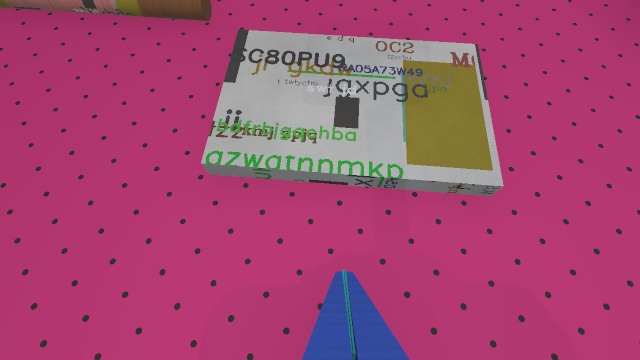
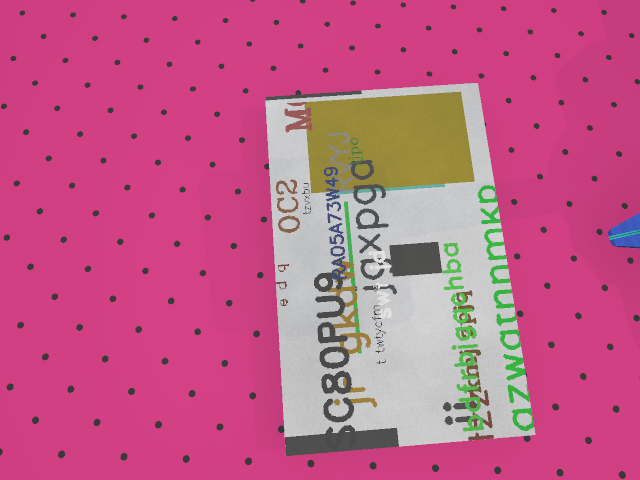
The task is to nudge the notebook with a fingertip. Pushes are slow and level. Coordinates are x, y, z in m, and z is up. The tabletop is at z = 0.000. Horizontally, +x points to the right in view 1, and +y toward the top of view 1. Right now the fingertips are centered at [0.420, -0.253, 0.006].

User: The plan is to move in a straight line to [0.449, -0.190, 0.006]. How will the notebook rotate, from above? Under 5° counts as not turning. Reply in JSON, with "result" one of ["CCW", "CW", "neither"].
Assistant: {"result": "CCW"}

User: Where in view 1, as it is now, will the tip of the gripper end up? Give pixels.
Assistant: [398, 148]

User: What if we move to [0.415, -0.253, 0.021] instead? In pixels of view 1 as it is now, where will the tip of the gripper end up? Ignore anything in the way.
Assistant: [333, 274]

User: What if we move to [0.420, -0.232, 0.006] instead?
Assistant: [341, 230]
